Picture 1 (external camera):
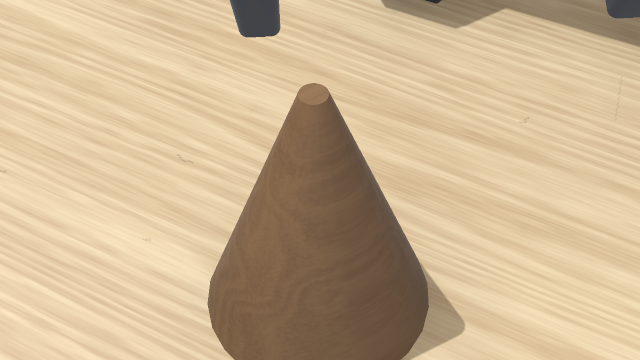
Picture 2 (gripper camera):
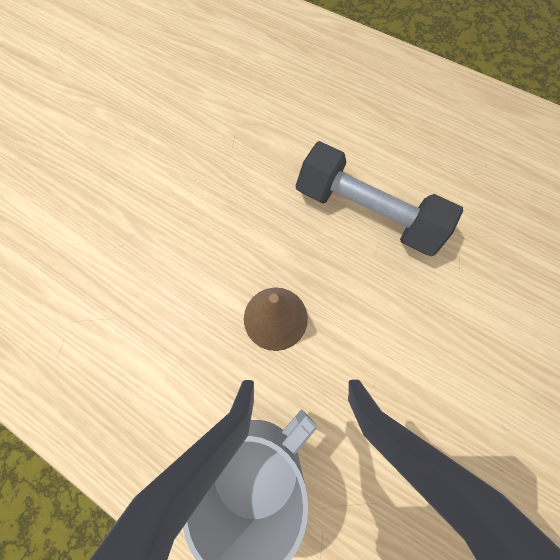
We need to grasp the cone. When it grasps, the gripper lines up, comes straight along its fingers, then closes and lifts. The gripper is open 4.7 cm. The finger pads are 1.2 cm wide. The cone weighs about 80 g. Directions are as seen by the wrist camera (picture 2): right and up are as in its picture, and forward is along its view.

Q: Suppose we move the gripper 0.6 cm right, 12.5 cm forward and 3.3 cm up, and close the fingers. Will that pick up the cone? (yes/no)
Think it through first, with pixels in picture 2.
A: Open fingertips: (271, 305) and (323, 305)
Their height above the table: 6.6 cm
Way in: a finger hits the cone at (270, 303).
Answer: no

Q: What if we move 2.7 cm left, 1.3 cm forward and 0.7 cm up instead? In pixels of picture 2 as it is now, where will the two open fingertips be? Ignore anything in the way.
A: (205, 370) and (292, 369)

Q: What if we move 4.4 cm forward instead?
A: (259, 366) and (332, 366)
